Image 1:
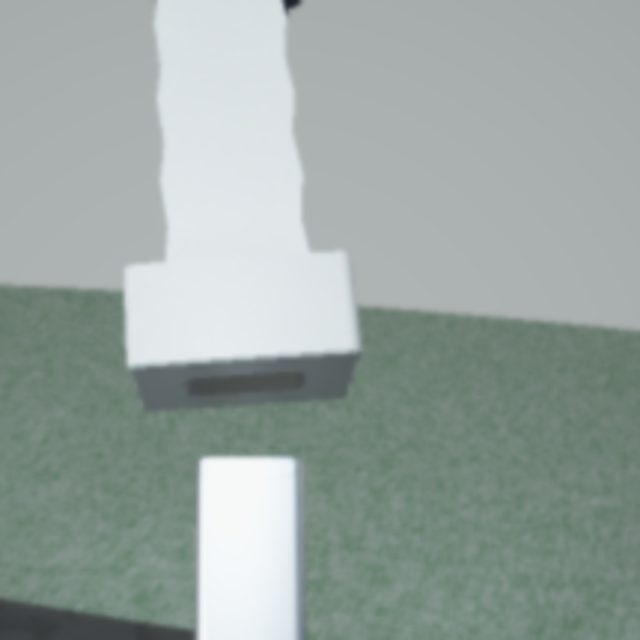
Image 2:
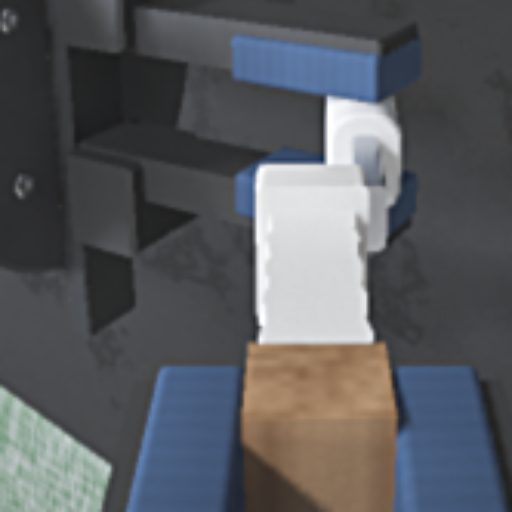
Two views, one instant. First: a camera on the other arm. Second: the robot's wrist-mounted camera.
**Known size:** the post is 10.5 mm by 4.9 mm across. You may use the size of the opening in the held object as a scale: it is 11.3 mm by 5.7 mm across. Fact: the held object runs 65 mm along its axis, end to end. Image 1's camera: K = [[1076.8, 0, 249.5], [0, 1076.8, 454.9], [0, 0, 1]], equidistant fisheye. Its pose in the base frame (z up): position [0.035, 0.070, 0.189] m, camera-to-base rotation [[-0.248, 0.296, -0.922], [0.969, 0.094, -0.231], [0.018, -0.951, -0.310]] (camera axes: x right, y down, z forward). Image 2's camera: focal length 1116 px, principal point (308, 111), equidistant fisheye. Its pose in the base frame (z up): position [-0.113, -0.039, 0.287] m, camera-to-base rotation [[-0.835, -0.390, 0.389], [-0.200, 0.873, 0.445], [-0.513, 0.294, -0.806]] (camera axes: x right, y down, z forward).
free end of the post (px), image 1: (250, 465)
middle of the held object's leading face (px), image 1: (245, 384)
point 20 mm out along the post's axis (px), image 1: (250, 276)
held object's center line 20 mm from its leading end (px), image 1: (231, 191)
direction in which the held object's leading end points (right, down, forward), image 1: [0.07, 0.97, -0.23]
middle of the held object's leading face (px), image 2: (311, 232)
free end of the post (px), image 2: (370, 218)
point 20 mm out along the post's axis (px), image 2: (376, 281)
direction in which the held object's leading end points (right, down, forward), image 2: [-0.01, -0.25, 0.97]
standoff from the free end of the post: 5.8 mm
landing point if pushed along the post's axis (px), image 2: (311, 216)
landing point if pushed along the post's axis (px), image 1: (245, 445)
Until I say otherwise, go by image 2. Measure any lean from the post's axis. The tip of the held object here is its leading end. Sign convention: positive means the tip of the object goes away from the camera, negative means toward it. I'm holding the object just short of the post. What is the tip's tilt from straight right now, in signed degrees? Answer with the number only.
4
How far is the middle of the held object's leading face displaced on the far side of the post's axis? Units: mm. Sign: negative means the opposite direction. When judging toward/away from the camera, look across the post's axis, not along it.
-0.8
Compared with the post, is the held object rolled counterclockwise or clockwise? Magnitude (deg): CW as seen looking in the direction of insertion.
0 deg
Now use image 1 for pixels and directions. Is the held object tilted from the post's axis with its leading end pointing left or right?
right
